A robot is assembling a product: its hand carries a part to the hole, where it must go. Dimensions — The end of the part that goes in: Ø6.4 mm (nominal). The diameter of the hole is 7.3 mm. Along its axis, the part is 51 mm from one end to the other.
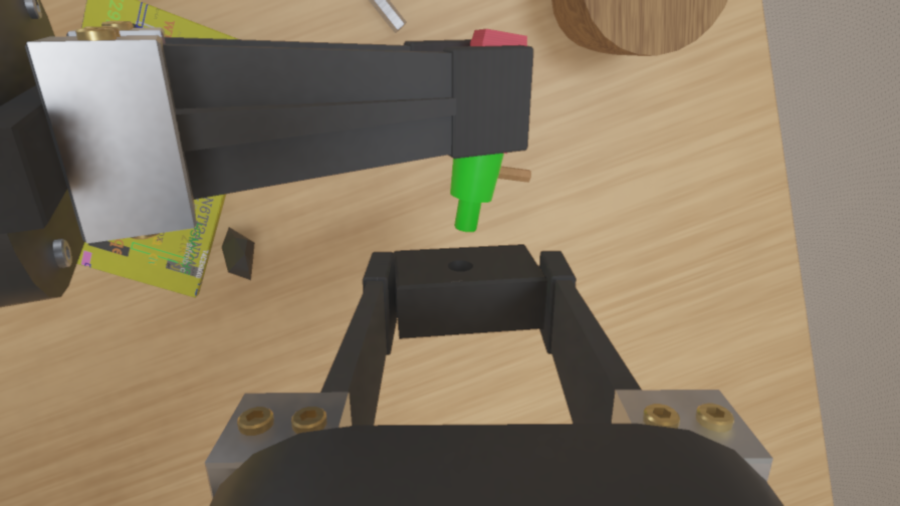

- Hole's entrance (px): (460, 265)
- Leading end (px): (465, 229)
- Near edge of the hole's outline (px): (460, 271)
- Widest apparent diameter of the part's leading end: 21 px
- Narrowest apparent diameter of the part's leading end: 6 px
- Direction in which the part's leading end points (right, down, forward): [-0.16, 0.93, 0.33]
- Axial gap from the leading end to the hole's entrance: 11.3 mm
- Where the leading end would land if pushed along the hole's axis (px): (464, 266)
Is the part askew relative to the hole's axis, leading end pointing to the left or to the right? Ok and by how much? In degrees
9 degrees left
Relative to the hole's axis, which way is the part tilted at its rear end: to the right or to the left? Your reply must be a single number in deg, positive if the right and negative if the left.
9
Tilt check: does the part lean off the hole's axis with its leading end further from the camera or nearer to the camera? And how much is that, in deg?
5 degrees nearer
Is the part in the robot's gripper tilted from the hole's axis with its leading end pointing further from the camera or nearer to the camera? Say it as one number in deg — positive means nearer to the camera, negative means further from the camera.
5
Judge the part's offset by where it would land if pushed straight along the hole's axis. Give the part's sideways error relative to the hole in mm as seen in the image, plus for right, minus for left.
+1.2 mm
